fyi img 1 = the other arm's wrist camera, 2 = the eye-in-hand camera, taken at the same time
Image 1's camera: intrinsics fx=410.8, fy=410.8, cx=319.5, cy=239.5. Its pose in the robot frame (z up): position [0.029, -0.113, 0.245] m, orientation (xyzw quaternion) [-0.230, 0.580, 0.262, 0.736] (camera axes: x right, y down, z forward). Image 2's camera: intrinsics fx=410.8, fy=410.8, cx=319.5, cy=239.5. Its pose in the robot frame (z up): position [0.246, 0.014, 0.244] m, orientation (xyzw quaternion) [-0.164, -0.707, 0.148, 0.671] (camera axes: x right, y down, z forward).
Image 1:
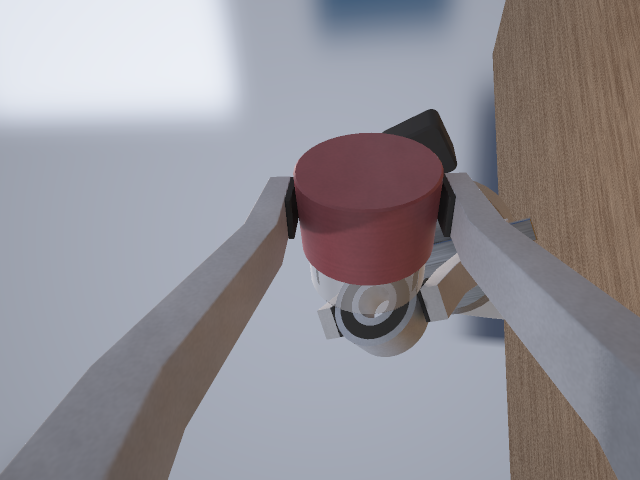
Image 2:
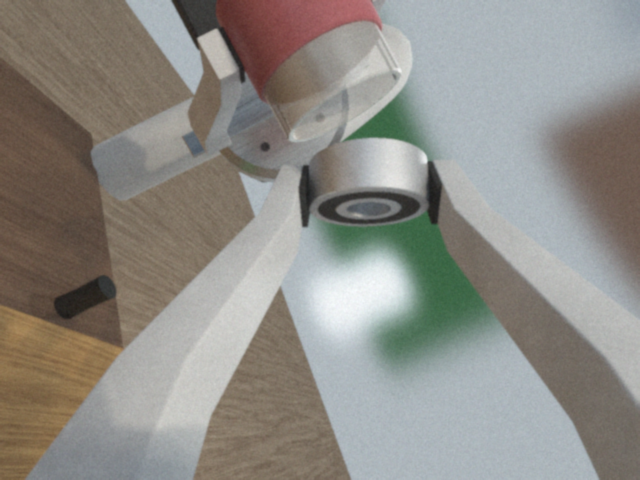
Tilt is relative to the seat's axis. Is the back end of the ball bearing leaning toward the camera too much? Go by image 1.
No

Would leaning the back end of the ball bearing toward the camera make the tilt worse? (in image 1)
No

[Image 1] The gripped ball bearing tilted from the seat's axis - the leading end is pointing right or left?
left

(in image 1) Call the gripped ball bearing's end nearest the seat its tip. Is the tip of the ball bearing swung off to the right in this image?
No.

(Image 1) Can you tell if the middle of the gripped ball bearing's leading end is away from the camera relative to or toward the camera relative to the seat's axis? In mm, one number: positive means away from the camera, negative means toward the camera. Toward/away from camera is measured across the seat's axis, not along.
2.0

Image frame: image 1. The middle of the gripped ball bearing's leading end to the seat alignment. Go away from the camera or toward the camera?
toward
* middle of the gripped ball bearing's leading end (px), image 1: (373, 301)
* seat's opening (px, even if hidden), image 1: (366, 270)
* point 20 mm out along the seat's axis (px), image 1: (366, 309)
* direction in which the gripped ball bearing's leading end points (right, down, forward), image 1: [-0.55, -0.49, -0.68]
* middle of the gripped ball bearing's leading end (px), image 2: (366, 166)
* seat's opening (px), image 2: (344, 109)
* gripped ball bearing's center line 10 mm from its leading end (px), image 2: (367, 199)
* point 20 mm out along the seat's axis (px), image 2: (377, 170)
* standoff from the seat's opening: 17.9 mm
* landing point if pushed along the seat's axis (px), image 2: (337, 110)
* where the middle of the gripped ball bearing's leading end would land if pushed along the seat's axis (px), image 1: (374, 266)
